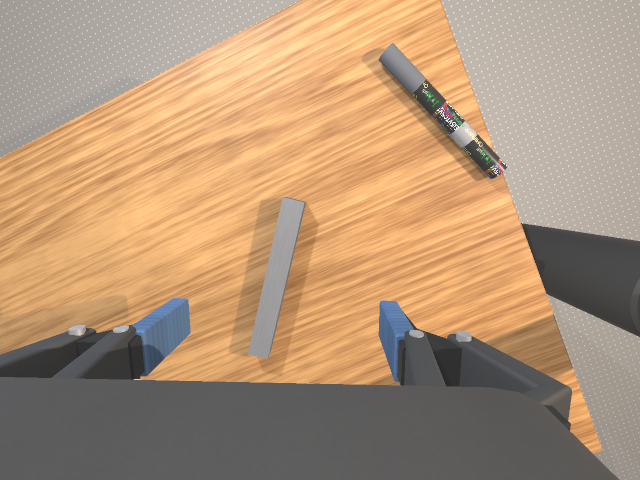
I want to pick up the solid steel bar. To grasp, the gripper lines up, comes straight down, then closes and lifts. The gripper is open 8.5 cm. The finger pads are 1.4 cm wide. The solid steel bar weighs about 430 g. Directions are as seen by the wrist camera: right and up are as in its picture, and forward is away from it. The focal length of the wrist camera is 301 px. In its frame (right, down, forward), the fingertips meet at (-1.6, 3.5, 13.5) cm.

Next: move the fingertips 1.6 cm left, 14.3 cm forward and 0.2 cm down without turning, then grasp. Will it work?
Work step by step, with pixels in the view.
Open fingertips: (239, 278) and (331, 279)
Their height above the table: 1.1 cm
Way in: clear.
The fingers overlap it by 0.7 cm from their tips.
Width at the pads: 2.2 cm
Once gripped, the pads press on it head-on.
Weight: about 430 g
Center of mass: (276, 278), 0.1 cm horizontally from the middle of where it's gripped
The pads can hold that.
Answer: Yes.
